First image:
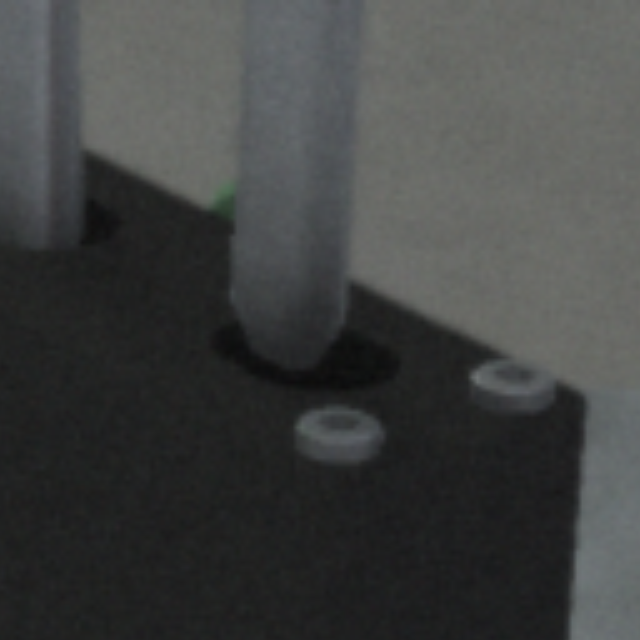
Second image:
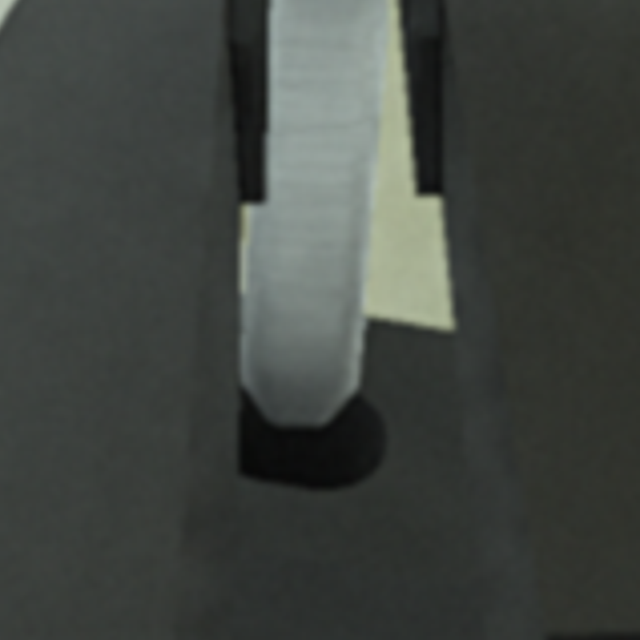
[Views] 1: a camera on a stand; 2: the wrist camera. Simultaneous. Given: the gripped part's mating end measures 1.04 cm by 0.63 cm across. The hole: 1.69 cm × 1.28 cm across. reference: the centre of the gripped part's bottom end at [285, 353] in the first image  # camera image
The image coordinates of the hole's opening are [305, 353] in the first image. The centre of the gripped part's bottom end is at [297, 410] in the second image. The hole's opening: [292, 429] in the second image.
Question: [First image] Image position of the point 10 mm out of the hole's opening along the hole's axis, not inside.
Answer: [311, 236]
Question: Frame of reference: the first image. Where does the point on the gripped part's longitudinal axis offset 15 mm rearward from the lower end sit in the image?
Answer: [294, 184]
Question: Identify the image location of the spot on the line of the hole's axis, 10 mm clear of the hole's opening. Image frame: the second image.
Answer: [306, 348]
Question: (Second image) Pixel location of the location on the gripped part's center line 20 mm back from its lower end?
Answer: [309, 230]
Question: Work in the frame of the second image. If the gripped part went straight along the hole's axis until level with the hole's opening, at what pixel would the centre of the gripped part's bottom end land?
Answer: [297, 413]
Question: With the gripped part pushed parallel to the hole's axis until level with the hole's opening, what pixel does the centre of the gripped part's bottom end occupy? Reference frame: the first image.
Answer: [285, 357]
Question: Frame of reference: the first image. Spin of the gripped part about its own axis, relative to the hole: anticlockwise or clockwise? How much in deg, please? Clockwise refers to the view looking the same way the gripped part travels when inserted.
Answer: anticlockwise, 6.8 deg
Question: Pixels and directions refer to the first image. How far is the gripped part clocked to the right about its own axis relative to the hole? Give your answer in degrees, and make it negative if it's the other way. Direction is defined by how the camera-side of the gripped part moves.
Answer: 6.8
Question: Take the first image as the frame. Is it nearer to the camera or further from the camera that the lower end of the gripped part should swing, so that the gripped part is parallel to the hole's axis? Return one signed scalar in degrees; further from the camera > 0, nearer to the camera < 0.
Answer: -5.9
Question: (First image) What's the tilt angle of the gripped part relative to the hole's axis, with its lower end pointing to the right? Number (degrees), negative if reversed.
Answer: 0.0
